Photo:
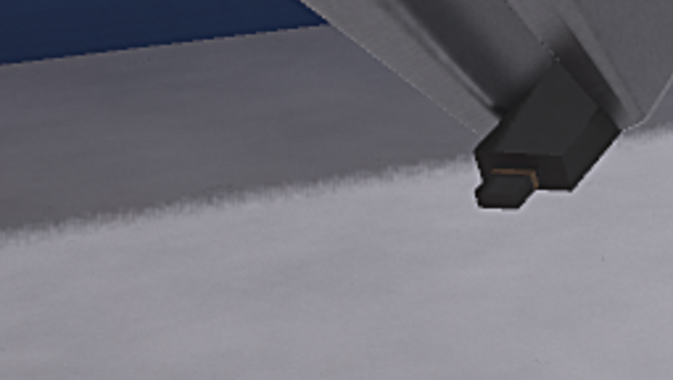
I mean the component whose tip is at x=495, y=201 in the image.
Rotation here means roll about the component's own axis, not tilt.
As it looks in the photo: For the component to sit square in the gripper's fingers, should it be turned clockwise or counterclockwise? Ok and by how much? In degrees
counterclockwise, 25.6 deg
